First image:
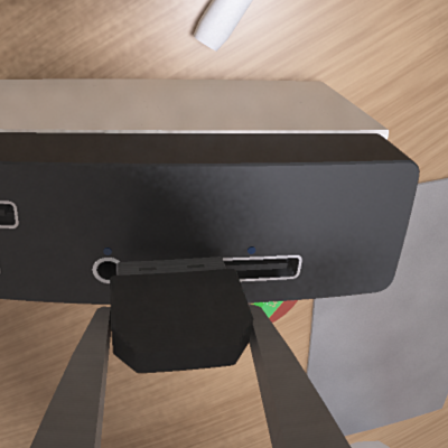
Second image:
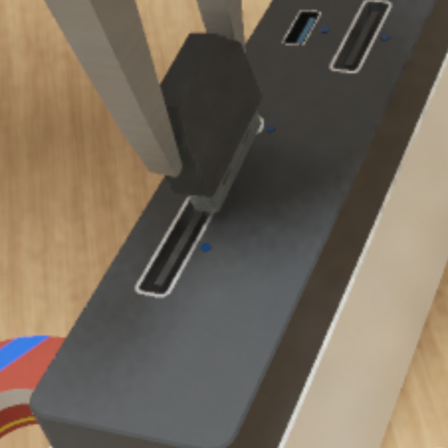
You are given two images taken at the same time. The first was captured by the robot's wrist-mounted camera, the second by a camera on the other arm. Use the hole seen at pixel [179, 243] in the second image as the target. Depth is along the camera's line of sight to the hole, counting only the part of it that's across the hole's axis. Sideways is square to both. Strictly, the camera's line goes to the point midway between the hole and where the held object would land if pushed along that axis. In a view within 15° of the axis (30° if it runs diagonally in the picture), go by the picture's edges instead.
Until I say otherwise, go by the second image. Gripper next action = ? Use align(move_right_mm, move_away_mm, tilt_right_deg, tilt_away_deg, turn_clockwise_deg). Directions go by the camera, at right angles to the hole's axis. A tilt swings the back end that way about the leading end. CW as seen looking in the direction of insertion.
align(-14.1, -14.1, 6, 1, 0)

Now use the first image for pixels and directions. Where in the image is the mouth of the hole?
(249, 269)

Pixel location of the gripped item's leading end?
(169, 268)

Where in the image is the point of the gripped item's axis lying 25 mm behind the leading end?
(184, 347)

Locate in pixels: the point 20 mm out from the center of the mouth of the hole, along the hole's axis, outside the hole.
(264, 322)

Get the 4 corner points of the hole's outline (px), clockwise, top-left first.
(198, 260), (300, 257), (296, 276), (197, 280)

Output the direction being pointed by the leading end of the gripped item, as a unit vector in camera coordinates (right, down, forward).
[-0.10, -0.37, 0.93]

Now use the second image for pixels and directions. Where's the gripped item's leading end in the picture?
(229, 165)

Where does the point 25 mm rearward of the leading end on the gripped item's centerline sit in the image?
(190, 81)

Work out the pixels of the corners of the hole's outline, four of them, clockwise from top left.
(192, 195), (218, 199), (165, 295), (136, 290)

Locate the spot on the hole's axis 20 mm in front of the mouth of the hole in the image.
(154, 173)

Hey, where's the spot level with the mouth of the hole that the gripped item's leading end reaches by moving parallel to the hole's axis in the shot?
(232, 175)

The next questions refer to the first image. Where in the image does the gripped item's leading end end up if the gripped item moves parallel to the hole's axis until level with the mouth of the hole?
(169, 260)
